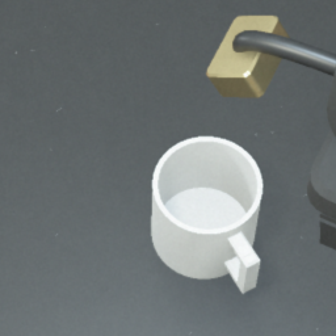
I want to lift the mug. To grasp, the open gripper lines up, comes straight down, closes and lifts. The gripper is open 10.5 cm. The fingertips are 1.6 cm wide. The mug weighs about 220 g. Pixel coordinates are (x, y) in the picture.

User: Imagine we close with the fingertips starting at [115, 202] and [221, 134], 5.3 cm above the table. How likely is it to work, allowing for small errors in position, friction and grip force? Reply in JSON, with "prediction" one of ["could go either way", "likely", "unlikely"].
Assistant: {"prediction": "unlikely"}
